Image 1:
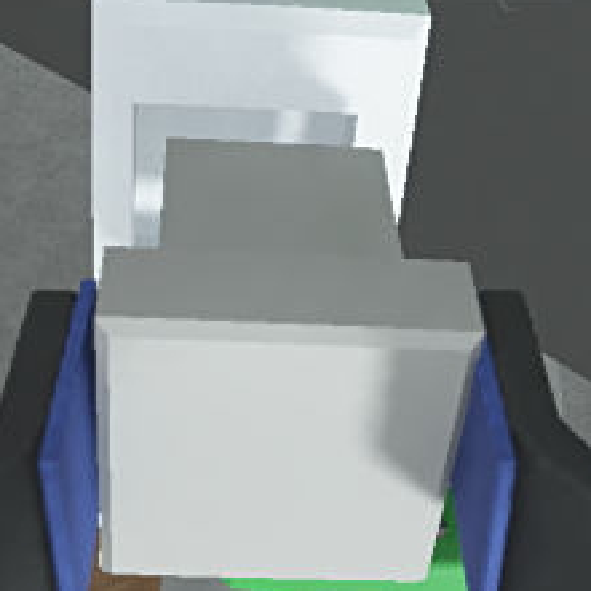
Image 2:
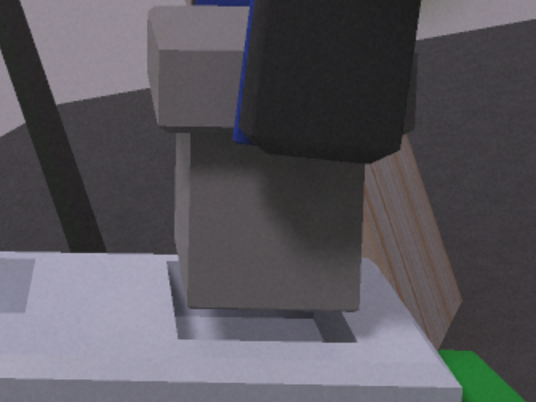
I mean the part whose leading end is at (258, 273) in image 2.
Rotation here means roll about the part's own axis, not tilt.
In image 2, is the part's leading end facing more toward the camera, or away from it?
away
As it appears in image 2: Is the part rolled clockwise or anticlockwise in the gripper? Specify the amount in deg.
4° clockwise
